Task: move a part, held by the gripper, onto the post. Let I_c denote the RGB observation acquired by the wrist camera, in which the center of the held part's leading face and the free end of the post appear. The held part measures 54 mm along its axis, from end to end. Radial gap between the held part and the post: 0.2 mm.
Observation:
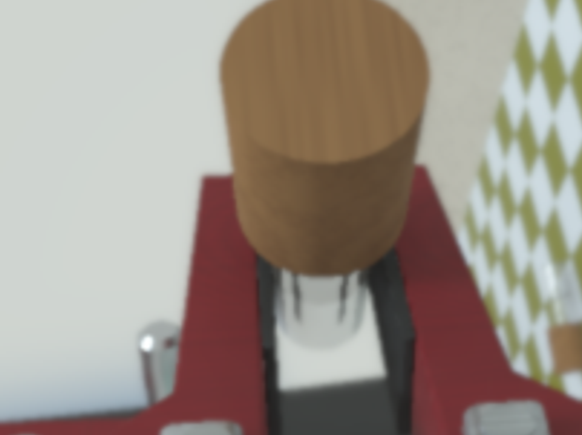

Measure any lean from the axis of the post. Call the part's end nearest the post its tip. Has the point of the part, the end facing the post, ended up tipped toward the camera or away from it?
Away from it
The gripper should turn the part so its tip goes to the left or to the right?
So the tip goes to the left.
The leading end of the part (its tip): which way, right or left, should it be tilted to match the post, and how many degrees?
Left, 2°
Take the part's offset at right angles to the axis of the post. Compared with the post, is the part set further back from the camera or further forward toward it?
Further forward
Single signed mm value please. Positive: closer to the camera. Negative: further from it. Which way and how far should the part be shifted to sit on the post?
-3
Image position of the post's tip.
(159, 329)
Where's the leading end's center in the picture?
(319, 309)
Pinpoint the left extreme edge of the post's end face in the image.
(143, 331)
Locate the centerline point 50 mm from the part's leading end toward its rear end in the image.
(324, 98)
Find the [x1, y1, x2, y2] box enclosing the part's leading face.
[274, 267, 365, 351]
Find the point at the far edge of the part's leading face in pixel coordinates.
(314, 268)
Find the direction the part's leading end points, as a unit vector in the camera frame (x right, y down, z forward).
[-0.02, 0.38, 0.92]
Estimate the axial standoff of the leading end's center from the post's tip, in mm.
4 mm
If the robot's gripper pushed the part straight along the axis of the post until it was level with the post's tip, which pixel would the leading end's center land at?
(320, 329)
